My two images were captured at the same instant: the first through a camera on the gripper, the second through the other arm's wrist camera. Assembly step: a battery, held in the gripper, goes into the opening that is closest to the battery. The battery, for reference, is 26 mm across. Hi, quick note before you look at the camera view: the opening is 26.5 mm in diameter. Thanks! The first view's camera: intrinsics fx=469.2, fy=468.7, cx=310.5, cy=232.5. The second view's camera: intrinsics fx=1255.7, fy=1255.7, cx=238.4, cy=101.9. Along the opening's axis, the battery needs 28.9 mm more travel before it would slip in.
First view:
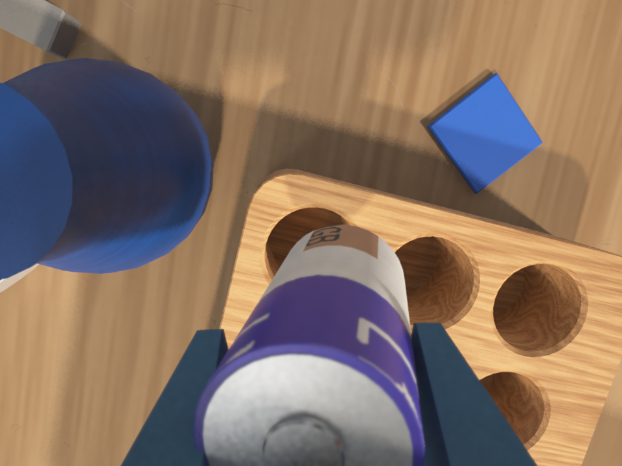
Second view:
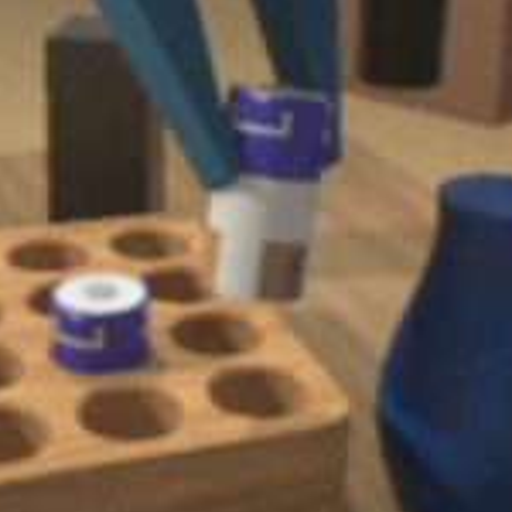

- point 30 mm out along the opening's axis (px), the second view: (264, 282)
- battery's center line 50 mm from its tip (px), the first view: (304, 449)
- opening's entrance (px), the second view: (261, 389)
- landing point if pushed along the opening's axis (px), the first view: (327, 254)
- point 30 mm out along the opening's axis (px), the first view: (324, 286)

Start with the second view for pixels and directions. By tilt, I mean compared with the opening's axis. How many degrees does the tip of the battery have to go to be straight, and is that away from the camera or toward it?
12°, away from the camera

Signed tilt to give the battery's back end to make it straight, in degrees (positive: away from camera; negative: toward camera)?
-12°
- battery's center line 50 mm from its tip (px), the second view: (281, 91)
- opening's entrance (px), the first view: (313, 256)
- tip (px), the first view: (342, 283)

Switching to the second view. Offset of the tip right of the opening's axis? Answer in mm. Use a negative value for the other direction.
-3

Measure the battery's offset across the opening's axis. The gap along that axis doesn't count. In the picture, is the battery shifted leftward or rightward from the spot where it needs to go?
It's shifted leftward.
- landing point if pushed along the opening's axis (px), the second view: (249, 394)
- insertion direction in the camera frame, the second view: [-0.02, 0.96, 0.28]
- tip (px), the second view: (252, 290)

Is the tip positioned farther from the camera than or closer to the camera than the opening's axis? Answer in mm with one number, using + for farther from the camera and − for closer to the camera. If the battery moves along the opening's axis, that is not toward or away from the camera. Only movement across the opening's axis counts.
-3

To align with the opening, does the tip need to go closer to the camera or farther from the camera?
farther
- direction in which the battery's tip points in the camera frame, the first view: [0.15, -0.27, 0.95]

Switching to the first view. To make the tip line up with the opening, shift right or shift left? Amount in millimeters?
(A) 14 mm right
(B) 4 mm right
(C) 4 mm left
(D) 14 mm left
C

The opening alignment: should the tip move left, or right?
left
